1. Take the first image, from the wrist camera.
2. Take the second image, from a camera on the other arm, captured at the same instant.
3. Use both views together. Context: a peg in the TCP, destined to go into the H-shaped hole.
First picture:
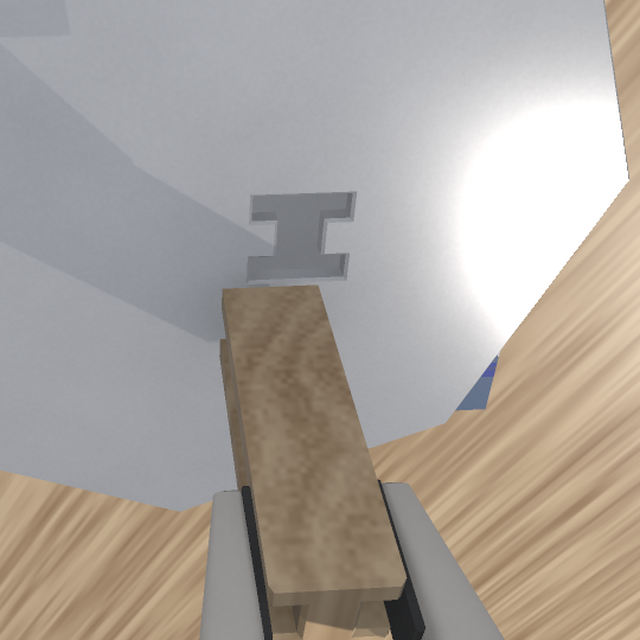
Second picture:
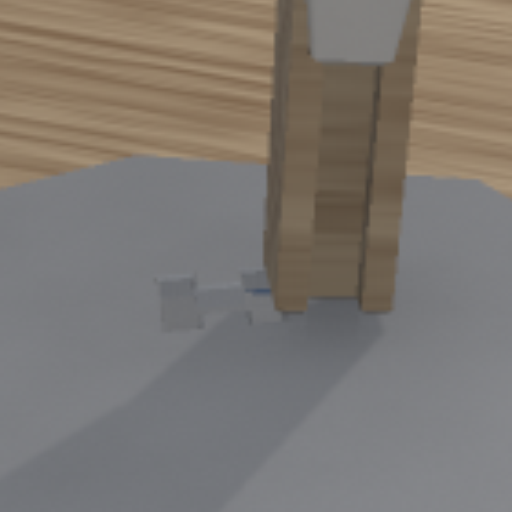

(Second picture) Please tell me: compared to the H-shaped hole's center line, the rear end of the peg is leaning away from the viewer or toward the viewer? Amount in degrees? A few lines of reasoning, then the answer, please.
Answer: Tip at (326, 288)
30 mm back along its center line: (340, 93)
If it were straight, that would be at (314, 93)
The difference has a component of 0.8 px away from the viewer
At about 2.72 px/mm, that's 0.8 / 2.72 = 0.3 mm
Its rear end leans asin(0.3 / 30) = 1° that way, so its tip points toward the viewer
Final answer: Away, 1°

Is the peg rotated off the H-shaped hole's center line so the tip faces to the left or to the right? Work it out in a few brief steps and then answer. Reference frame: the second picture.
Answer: Tip at (326, 288)
30 mm back along its center line: (340, 93)
If it were straight, that would be at (314, 93)
The difference has a component of 26.4 px to the right
At about 7.26 px/mm, that's 26.4 / 7.26 = 3.6 mm
Its rear end leans asin(3.6 / 30) = 7° that way, so its tip points to the left
Final answer: Left

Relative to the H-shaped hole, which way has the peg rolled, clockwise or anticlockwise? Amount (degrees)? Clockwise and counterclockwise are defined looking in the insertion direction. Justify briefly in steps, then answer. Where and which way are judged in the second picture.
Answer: Across its tip, its midline runs from (273, 287) to (378, 288)
Matched to the H-shaped hole, that would run from (273, 287) to (378, 288)
So it's rolled about 0°
Final answer: 0°

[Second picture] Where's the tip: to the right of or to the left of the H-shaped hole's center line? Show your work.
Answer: Tip at (326, 288), H-shaped hole at (221, 297)
Gap along the axis ≈ 2.7 mm
Pushed straight in, it lands at (327, 304)
Its miss has a component of 104.9 px to the right
Scale that way ≈ 6.81 px/mm
Offset = 104.9 / 6.81 = 15.4 mm
Final answer: Right

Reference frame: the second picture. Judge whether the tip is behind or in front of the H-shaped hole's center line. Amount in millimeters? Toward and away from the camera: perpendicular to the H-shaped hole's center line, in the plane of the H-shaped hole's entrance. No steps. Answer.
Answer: In front, 4.4 mm
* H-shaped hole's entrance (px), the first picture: (300, 239)
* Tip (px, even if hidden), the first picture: (266, 319)
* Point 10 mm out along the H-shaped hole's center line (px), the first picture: (311, 270)
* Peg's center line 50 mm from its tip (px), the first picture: (323, 585)
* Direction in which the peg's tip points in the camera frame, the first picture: [-0.05, -0.60, 0.80]
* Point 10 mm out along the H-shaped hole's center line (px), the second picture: (215, 236)
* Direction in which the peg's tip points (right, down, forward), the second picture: [-0.12, 0.85, 0.52]
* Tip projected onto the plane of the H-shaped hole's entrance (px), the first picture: (264, 310)
